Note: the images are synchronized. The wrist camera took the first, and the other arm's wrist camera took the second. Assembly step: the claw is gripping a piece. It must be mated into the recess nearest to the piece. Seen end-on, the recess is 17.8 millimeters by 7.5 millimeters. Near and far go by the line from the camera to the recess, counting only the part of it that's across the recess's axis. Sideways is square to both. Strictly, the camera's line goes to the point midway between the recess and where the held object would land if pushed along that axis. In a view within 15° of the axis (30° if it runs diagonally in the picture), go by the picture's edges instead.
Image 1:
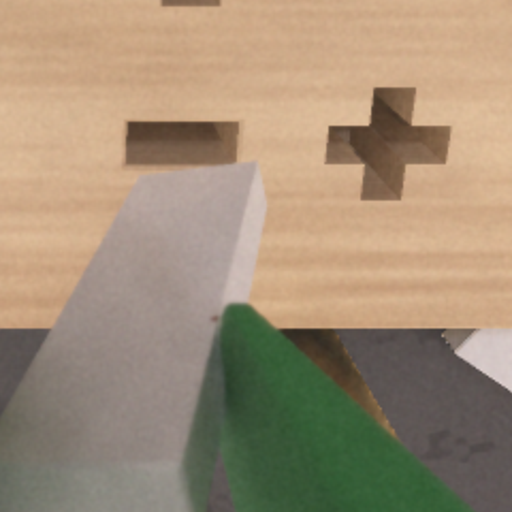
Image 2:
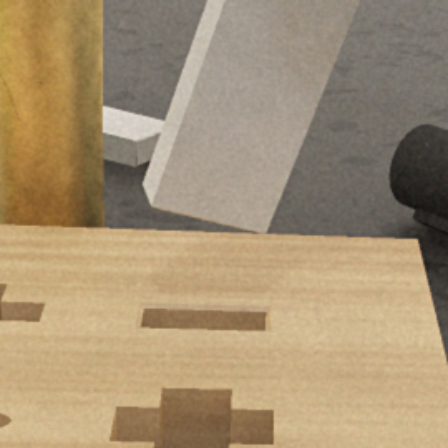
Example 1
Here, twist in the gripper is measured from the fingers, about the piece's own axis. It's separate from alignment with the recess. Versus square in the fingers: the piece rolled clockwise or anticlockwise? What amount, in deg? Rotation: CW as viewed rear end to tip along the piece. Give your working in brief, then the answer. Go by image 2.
Across its tip, its midline runs from (146, 197) to (259, 224)
Square in the fingers, that would run from (145, 190) to (261, 231)
So it's rolled about 15° anticlockwise
=> Anticlockwise, 15°
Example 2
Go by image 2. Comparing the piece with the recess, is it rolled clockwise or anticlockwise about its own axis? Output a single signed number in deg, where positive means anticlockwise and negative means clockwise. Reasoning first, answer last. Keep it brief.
Across its tip, its midline runs from (146, 197) to (259, 224)
Matched to the recess, that would run from (145, 190) to (261, 231)
So it's rolled about 15° anticlockwise
=> 15
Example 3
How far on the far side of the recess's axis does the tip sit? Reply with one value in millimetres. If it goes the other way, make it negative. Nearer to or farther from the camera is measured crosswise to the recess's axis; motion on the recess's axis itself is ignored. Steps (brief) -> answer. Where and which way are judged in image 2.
Image 2: tip at (203, 211), recess at (204, 316)
Image 1: tip at (202, 189), recess at (182, 145)
Let g be the gap along the axis, d the offset away from image 2's camera, and s the offset to the right in image 2
s ≈ -0.1 mm
In image 2 it looks 14.7 mm out along the axis: 0.91 g + 0.42 d = 14.7
In image 1 it looks 6.8 mm out along the axis: 0.41 g + 0.84 d - 0.35 s = 6.8
Solving: g = 16.1 mm, d = 0.2 mm
=> 0.2
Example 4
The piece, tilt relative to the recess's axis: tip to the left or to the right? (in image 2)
Left
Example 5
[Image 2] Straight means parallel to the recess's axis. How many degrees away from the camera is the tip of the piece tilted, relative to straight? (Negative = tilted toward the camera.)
3°
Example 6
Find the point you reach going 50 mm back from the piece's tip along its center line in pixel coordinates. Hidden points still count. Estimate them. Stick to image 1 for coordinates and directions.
(126, 388)
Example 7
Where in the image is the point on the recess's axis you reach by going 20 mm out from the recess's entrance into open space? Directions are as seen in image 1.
(207, 200)
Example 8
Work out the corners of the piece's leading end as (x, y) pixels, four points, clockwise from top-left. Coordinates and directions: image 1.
(139, 174), (258, 159), (267, 204), (149, 217)
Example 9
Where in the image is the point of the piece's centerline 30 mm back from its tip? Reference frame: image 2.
(279, 10)
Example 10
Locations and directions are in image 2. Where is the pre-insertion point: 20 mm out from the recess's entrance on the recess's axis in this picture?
(204, 185)
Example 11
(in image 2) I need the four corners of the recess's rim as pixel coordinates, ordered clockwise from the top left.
(143, 304), (266, 308), (265, 329), (139, 325)
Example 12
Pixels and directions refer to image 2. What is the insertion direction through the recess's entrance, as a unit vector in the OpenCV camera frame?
[-0.07, 0.88, 0.47]
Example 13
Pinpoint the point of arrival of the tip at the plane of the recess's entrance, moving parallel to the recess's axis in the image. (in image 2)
(203, 316)
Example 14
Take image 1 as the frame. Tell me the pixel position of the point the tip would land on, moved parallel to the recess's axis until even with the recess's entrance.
(183, 145)
